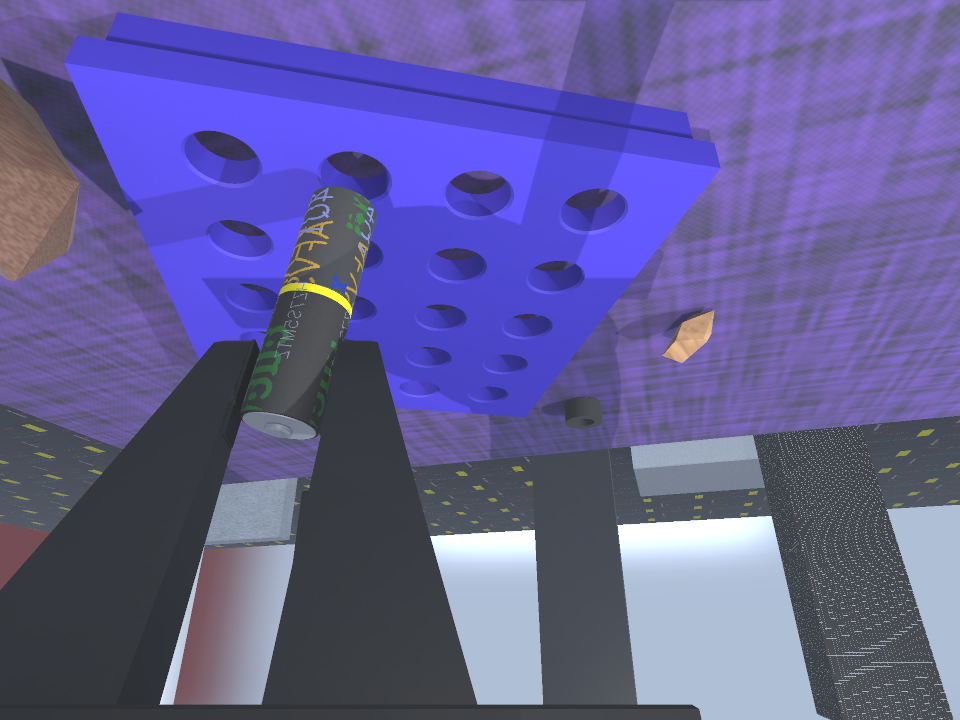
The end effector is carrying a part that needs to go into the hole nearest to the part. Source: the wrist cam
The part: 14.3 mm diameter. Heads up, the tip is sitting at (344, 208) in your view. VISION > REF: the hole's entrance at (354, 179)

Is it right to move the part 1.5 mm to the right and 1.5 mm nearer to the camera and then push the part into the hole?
No. Tilt the part's rear end 7 degrees to the right and 3 degrees nearer to the camera, pivoting on its tip. Then make that move, and guide it straight in.
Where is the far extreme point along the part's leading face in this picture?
(342, 228)
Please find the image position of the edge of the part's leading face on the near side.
(346, 186)
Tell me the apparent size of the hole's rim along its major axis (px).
70 px
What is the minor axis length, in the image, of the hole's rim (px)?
47 px
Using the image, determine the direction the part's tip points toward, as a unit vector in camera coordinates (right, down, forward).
[0.14, -0.89, 0.45]
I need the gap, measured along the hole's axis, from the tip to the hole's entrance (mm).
7.3 mm
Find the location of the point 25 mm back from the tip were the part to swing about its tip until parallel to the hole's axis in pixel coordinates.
(331, 307)
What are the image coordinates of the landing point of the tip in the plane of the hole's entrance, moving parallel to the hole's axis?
(347, 182)
